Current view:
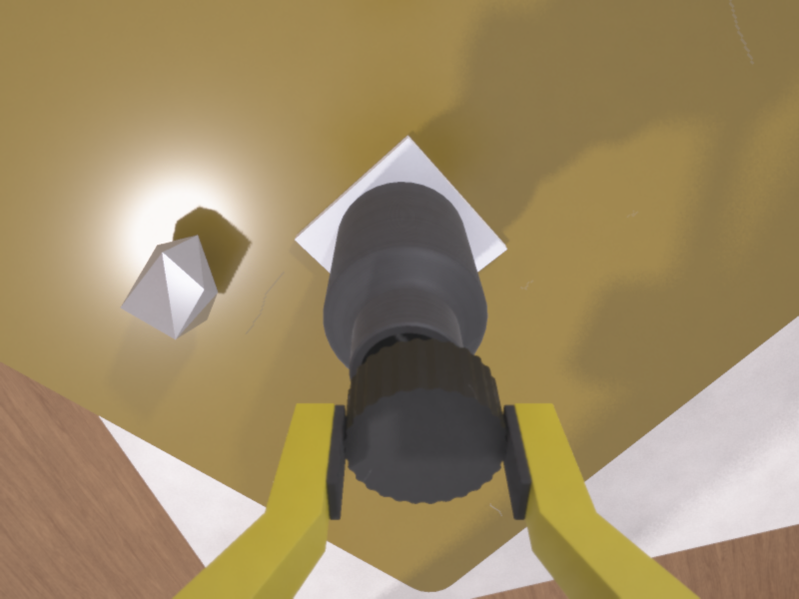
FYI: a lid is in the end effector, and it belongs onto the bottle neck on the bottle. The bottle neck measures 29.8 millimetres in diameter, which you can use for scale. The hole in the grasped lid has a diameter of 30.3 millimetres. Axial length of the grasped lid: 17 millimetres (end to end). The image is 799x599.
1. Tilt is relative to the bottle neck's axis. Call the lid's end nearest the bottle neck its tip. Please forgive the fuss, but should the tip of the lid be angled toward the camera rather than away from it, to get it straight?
No

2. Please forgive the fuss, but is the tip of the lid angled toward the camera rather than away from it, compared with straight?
Yes

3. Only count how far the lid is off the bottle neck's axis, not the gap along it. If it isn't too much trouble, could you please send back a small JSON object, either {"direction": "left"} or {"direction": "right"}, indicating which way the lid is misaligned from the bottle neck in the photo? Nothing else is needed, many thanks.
{"direction": "right"}

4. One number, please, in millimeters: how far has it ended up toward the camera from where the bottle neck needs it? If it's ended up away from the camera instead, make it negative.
-1 mm

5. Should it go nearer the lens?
Yes

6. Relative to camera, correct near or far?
Near
